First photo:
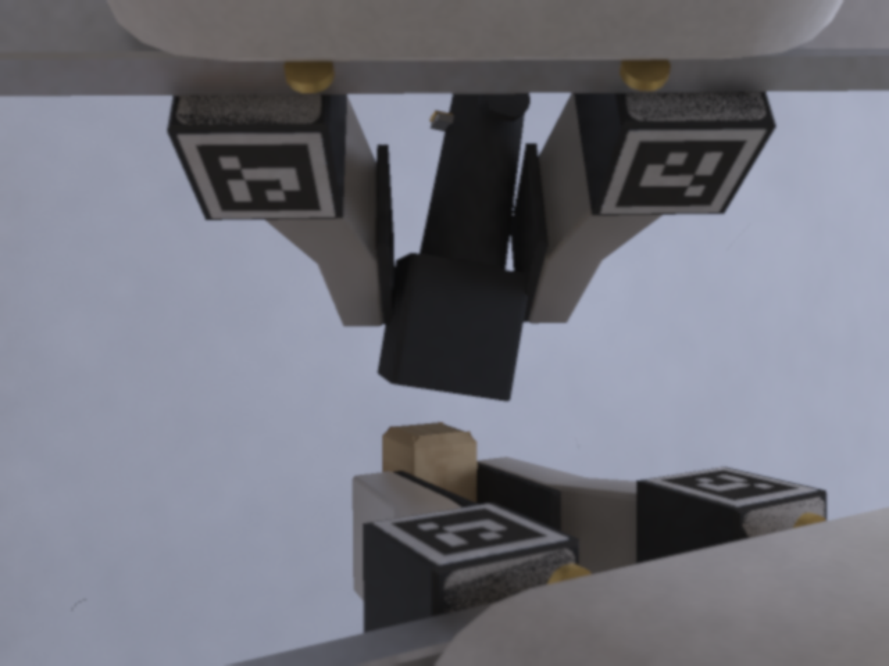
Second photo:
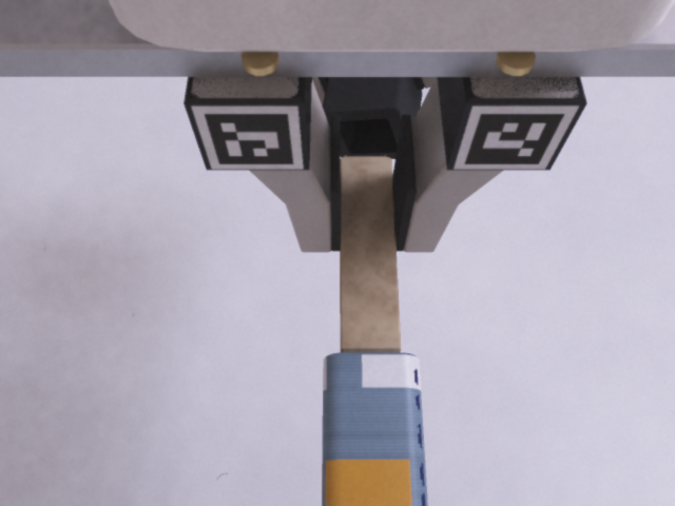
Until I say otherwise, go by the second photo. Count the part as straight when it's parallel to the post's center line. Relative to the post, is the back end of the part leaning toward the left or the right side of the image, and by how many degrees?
Toward the right side, 10 degrees
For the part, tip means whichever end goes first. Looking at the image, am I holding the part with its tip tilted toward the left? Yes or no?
Yes
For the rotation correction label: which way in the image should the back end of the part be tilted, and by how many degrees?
Left, 10°
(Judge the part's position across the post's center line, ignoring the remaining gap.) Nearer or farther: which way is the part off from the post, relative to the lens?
Nearer
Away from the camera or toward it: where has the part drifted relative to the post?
Toward it
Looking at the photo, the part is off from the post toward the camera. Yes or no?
Yes
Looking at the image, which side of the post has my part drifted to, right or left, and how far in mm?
Right, 1 mm
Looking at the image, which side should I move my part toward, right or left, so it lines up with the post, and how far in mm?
Left, 1 mm
